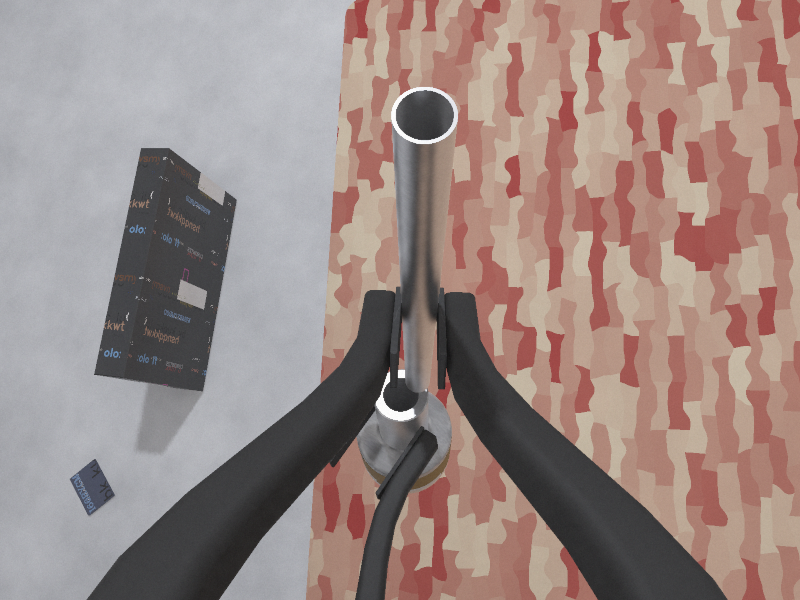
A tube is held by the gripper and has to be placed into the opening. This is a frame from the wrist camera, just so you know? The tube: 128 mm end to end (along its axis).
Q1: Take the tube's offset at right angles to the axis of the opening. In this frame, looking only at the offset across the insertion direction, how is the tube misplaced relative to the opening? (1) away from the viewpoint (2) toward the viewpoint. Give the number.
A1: 1
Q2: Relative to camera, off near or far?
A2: Far
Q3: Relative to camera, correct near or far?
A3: Near
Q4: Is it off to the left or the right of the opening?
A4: right
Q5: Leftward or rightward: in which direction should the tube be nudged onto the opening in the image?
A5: Leftward
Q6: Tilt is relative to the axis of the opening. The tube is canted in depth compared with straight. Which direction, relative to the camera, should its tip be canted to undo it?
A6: Toward the camera
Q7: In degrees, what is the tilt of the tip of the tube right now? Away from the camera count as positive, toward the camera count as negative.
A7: +8°
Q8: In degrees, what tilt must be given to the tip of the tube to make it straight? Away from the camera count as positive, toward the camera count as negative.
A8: -8°
